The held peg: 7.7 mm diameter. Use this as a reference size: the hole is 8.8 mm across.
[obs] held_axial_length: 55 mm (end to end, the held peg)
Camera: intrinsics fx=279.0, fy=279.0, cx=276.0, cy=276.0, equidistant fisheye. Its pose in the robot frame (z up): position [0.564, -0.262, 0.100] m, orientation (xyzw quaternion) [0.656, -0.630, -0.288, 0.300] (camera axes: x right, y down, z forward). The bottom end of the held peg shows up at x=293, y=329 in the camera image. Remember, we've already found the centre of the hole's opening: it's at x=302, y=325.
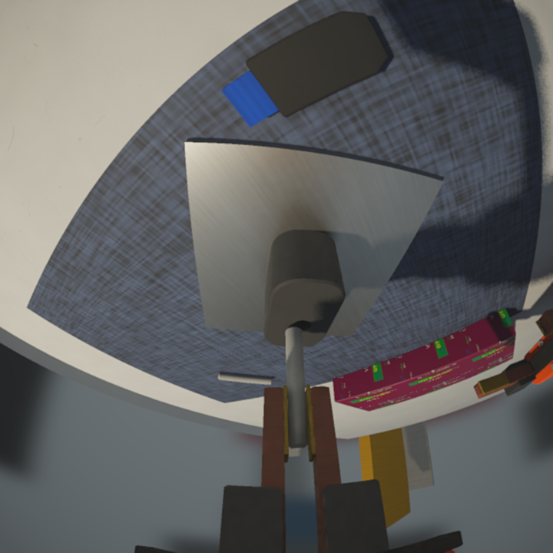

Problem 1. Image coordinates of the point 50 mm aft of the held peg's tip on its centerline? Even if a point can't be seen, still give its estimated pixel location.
x=297, y=436
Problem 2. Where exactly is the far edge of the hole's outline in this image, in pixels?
x=302, y=329
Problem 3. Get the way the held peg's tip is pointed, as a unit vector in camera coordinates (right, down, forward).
[0.00, -0.73, 0.68]
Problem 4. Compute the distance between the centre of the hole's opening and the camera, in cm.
13.1 cm
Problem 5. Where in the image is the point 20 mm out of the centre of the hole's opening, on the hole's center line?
x=304, y=364
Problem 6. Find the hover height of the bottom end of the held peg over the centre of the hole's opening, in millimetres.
1.2 mm
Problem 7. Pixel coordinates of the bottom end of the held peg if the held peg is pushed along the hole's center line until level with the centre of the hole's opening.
x=293, y=327
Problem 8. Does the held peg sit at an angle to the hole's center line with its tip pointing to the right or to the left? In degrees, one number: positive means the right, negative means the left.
0
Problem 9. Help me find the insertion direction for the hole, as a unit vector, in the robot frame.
[0.00, 0.00, -1.00]
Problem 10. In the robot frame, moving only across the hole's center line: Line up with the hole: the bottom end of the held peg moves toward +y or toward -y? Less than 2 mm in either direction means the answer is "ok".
-y
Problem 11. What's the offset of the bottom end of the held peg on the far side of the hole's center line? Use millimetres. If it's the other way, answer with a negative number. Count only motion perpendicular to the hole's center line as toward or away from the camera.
1.3
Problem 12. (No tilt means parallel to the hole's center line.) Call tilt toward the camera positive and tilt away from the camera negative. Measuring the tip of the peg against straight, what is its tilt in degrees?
-2°
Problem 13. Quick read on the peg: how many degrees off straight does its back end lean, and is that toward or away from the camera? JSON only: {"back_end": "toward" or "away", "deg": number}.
{"back_end": "toward", "deg": 2}
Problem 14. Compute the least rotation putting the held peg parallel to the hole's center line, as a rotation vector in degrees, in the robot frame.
[0, -2, 0]
